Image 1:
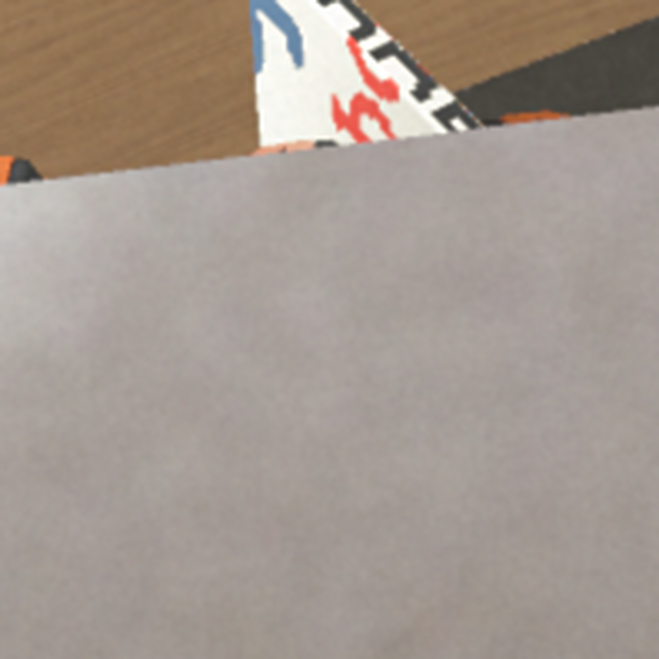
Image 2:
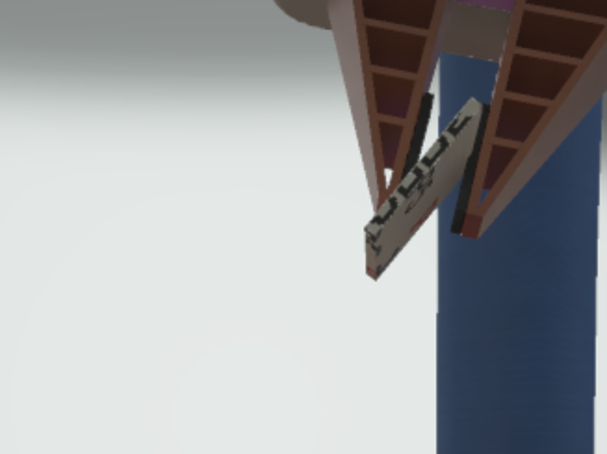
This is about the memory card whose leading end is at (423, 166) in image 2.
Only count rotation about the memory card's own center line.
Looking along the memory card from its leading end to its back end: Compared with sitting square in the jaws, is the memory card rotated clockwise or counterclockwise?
clockwise
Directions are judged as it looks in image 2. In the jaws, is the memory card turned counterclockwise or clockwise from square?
clockwise
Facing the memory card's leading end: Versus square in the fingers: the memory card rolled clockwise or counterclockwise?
clockwise
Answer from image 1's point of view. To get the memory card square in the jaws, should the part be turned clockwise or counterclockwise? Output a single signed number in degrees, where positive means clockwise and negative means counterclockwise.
+26
